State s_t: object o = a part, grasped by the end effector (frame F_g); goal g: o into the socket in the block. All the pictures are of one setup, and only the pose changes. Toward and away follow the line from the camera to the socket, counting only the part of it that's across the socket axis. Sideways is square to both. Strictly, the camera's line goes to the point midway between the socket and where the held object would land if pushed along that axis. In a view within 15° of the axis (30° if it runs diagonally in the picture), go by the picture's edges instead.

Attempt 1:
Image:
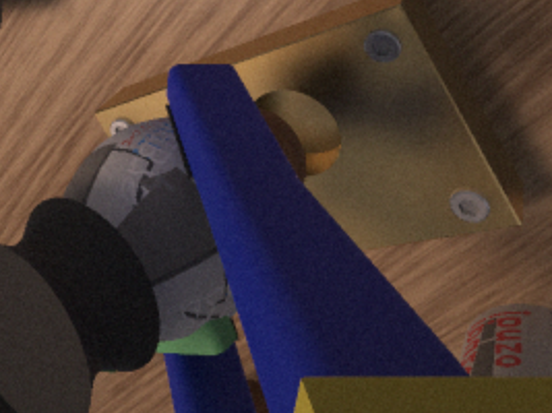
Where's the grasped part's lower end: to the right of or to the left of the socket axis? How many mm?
Left, 0.8 mm
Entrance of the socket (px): [291, 133]

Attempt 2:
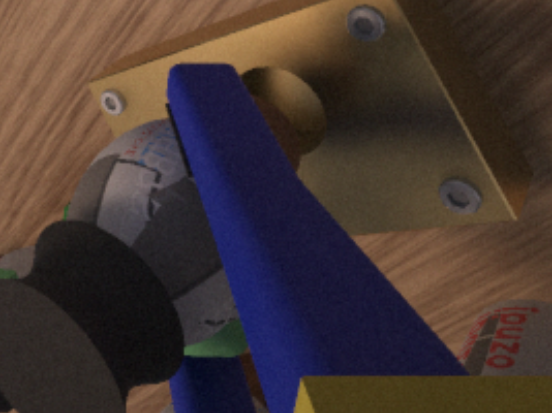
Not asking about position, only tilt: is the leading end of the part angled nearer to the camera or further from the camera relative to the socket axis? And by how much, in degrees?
0 deg
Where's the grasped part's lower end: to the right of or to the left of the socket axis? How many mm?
0.0 mm
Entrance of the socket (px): [276, 111]

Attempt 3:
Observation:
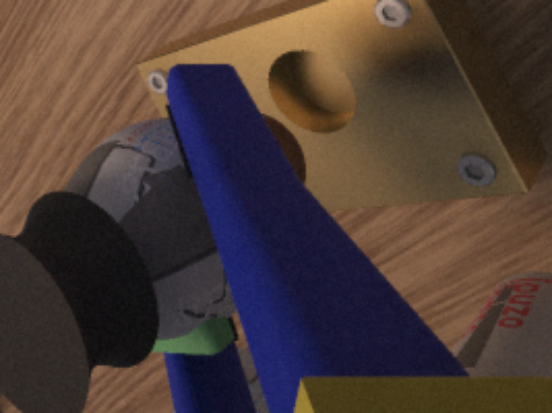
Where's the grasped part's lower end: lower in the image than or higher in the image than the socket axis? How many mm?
Lower, 2.4 mm
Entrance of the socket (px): [310, 91]

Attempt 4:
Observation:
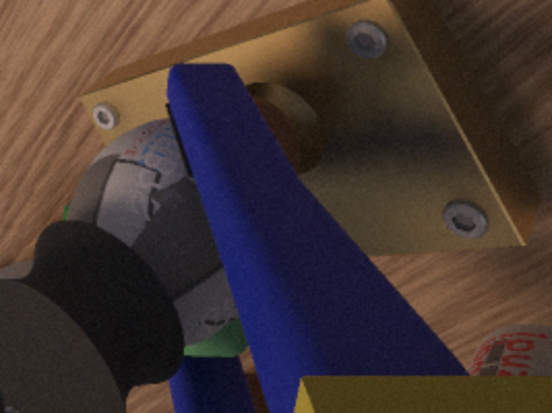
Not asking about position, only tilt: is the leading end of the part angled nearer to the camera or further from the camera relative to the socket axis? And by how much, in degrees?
0 deg
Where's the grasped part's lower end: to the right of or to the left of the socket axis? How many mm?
Left, 1.6 mm
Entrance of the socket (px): [274, 129]
